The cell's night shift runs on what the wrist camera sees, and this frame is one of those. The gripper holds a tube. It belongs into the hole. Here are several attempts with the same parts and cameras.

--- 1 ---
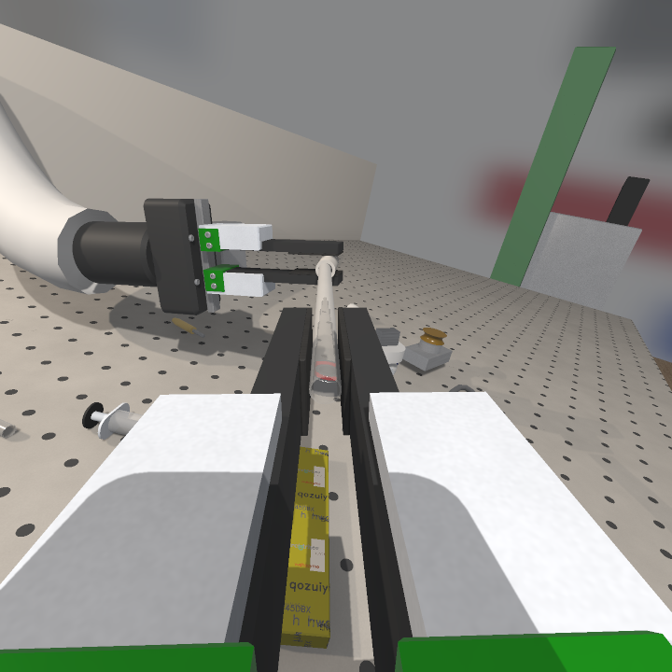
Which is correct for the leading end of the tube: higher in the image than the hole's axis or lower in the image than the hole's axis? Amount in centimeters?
0.1 cm higher
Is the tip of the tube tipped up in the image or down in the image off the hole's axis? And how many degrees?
0 degrees

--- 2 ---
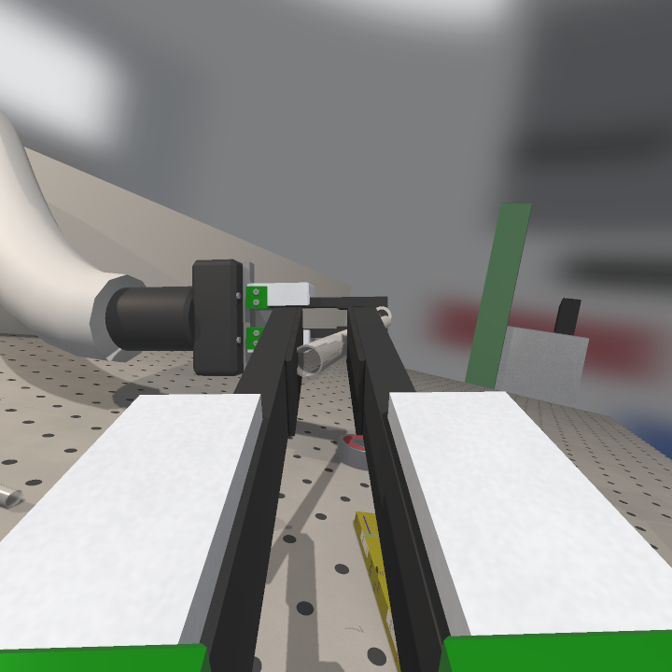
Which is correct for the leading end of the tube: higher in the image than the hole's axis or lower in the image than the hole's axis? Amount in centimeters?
0.4 cm lower
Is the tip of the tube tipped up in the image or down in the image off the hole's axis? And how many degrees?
4 degrees up

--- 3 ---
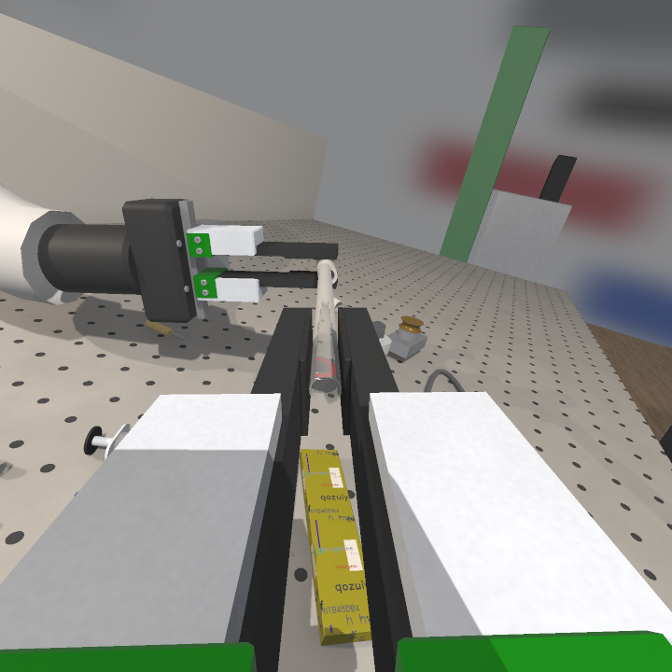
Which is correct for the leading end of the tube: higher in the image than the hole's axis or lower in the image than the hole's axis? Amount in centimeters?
0.6 cm higher
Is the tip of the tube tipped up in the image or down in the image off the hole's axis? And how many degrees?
4 degrees down

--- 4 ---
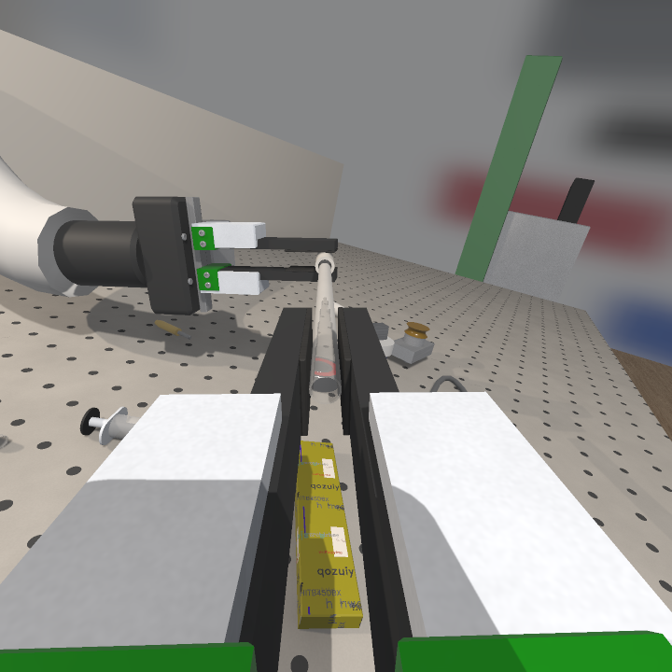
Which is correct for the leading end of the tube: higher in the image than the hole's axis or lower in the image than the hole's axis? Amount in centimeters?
0.0 cm
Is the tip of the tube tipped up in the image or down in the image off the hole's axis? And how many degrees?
0 degrees

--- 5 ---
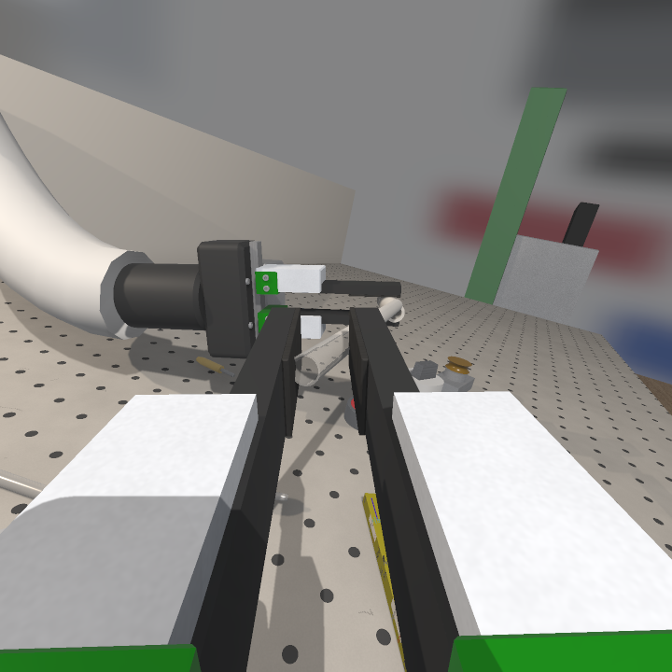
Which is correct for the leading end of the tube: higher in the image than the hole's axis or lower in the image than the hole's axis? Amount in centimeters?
0.6 cm higher
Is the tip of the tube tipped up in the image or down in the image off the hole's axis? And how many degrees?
7 degrees down

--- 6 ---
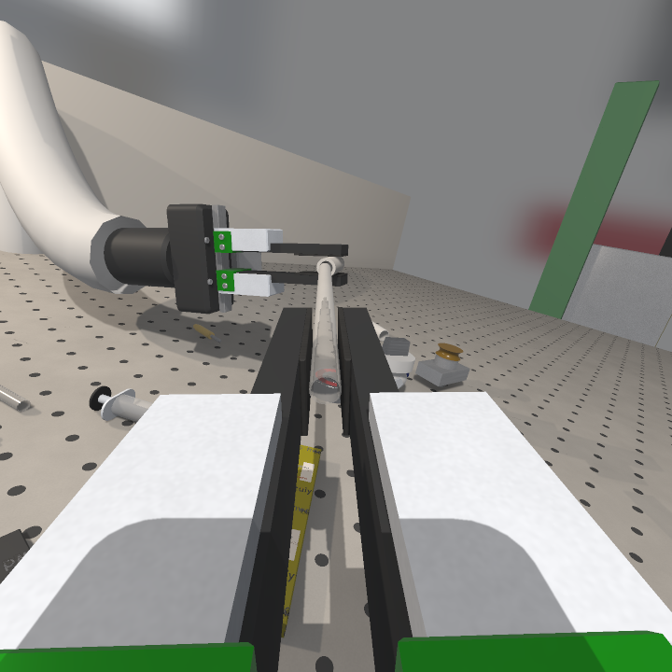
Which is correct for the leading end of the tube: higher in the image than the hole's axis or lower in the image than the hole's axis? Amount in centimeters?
0.0 cm
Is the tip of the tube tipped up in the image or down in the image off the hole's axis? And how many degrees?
5 degrees up

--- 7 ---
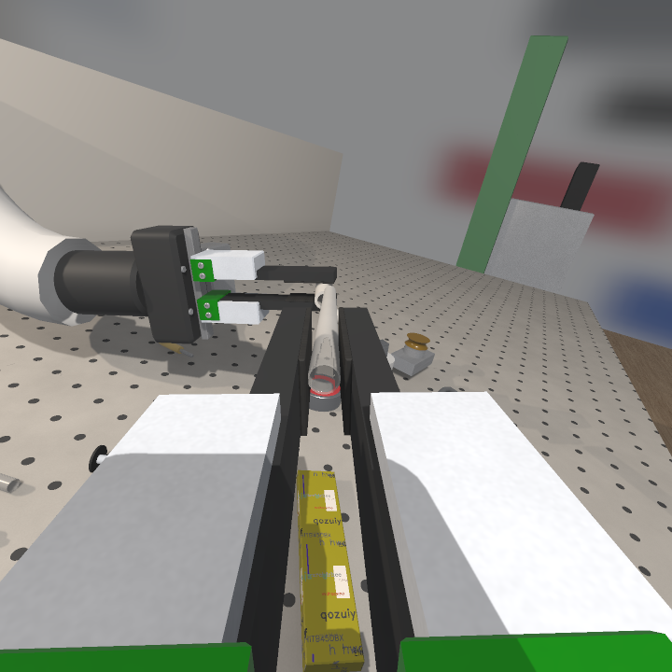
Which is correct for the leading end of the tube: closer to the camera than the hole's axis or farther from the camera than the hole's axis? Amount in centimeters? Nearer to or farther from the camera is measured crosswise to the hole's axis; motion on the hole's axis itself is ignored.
0.7 cm closer
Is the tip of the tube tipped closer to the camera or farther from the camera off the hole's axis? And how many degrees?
9 degrees farther

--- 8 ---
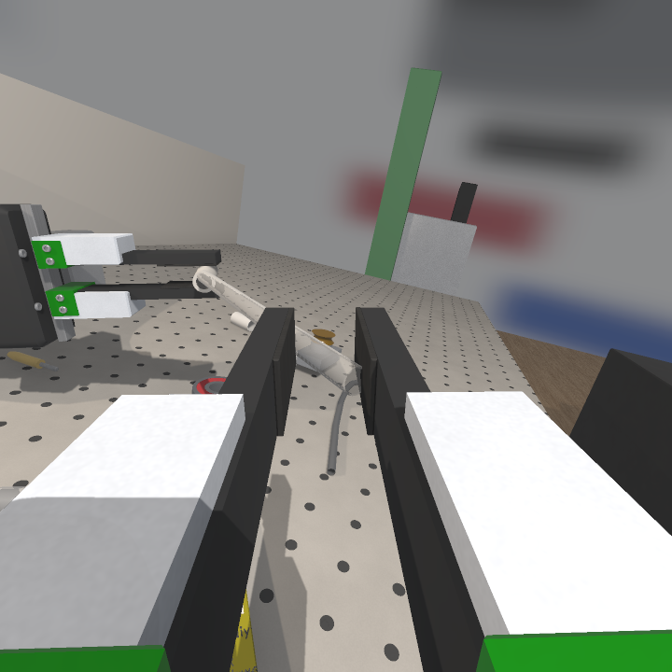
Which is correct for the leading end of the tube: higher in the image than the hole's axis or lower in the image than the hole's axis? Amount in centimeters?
0.4 cm higher
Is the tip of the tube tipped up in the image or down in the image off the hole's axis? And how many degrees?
0 degrees
